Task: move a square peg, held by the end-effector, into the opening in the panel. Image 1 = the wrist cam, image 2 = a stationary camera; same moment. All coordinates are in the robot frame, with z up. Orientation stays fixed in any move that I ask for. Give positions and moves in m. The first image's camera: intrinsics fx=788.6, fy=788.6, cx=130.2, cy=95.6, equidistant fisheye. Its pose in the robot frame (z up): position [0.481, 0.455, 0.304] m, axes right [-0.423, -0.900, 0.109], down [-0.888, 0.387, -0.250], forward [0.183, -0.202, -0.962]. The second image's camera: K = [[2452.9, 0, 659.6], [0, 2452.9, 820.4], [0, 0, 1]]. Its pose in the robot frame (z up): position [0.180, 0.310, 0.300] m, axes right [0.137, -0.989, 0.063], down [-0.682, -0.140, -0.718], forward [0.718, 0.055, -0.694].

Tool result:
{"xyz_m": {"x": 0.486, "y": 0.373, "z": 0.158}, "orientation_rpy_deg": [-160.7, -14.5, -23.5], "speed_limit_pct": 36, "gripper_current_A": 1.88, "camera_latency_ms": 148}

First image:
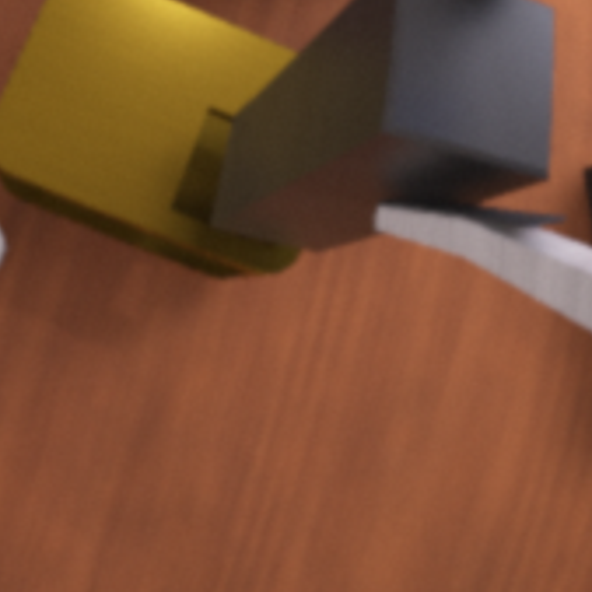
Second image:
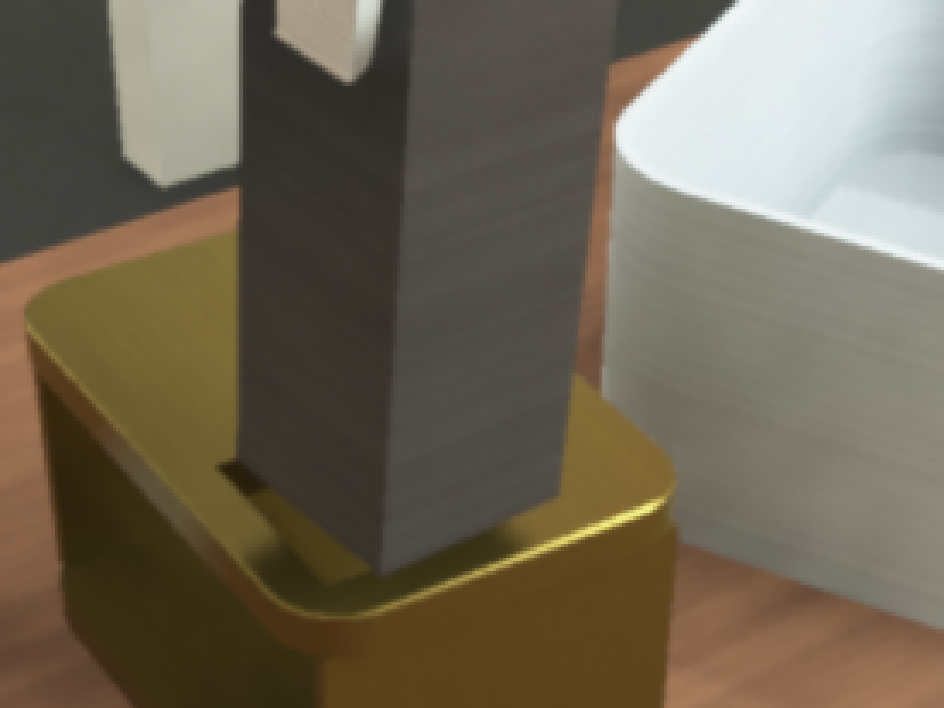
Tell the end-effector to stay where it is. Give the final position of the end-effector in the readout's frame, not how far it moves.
{"x": 0.486, "y": 0.373, "z": 0.158}

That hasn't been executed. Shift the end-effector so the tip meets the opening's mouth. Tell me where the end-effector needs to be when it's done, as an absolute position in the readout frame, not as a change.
{"x": 0.493, "y": 0.379, "z": 0.151}
